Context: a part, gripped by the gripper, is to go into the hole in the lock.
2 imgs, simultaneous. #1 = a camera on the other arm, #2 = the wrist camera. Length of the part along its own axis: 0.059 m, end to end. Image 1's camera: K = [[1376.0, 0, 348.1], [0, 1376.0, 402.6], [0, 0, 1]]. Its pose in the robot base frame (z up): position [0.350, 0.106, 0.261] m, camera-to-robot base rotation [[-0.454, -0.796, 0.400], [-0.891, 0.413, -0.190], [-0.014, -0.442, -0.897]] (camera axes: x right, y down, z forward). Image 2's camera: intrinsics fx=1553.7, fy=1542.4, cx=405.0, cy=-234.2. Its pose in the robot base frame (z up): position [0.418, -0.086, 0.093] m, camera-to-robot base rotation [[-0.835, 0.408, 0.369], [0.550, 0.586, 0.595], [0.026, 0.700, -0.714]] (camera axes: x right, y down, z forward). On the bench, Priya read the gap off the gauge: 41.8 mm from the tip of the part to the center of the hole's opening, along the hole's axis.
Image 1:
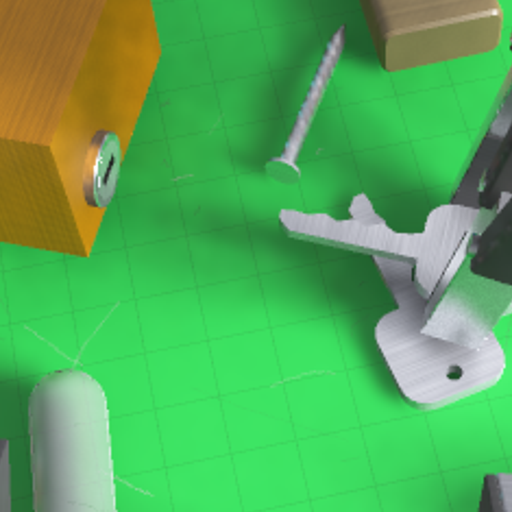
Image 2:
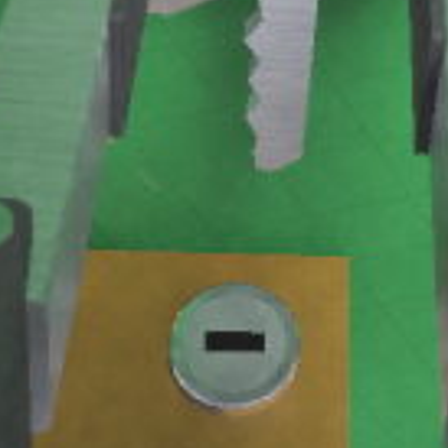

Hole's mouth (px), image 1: x=108, y=170
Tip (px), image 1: x=280, y=216
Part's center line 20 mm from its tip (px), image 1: x=364, y=235
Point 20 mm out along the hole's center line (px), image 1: x=190, y=184
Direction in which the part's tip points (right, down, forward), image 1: [-0.97, -0.22, 0.04]
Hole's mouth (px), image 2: x=234, y=342
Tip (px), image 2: x=267, y=160
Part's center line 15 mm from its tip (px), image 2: x=273, y=81
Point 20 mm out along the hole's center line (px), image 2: x=239, y=271
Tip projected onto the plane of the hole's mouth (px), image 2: x=253, y=321
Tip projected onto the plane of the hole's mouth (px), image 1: x=107, y=186
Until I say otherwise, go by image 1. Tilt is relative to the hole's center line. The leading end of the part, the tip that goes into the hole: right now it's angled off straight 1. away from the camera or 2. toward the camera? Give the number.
2
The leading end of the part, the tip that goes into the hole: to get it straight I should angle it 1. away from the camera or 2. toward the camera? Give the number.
1
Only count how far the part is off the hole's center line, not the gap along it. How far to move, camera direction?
1.2 mm toward the camera.
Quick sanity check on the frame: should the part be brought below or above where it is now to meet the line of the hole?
Above
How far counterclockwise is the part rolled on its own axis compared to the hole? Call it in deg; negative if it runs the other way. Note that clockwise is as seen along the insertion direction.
-1.6
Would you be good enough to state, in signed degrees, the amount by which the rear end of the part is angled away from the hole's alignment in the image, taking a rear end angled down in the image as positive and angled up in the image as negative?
+2.3°
